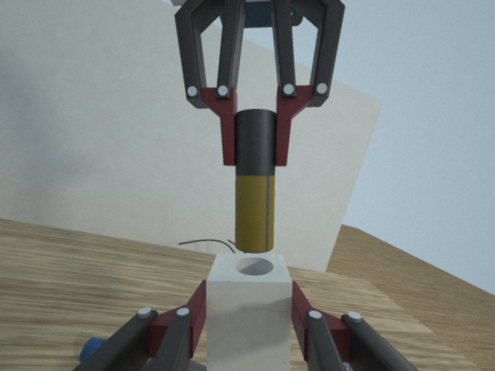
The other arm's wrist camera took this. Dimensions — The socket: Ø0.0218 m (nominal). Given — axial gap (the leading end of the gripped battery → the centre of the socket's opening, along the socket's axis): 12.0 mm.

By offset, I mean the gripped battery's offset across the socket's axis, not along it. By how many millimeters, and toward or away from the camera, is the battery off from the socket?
2.2 mm toward the camera.
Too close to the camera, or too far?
Too close.
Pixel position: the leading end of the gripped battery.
(254, 246)
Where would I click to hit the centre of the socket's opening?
(253, 265)
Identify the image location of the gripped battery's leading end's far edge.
(254, 239)
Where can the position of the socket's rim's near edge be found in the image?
(253, 275)
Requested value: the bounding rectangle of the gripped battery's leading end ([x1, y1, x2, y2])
[234, 239, 273, 253]
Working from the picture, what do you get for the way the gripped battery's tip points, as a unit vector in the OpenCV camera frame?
[-0.01, 1.00, 0.08]
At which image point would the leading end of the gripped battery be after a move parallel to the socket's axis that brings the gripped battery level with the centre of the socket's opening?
(253, 267)
